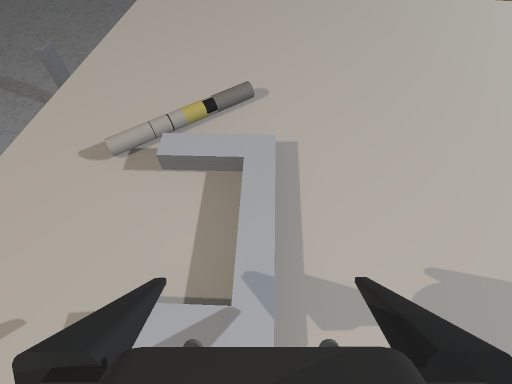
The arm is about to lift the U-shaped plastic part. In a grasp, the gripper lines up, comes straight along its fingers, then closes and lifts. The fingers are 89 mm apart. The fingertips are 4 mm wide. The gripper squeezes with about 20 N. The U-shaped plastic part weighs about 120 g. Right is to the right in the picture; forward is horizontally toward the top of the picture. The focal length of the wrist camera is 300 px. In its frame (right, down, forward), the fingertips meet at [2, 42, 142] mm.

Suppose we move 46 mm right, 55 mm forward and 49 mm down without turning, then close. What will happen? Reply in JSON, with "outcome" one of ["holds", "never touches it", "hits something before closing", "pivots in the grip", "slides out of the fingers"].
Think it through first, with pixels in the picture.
Open fingertips: [262, 225] and [388, 224]
Their height above the table: 4 mm
Way in: a finger hits the U-shaped plastic part at [257, 237].
Answer: {"outcome": "hits something before closing"}

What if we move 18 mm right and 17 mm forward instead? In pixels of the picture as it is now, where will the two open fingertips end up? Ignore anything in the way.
[207, 247] and [384, 246]

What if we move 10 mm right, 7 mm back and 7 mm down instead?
[187, 299] and [374, 298]

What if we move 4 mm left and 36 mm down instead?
[176, 300] and [332, 300]
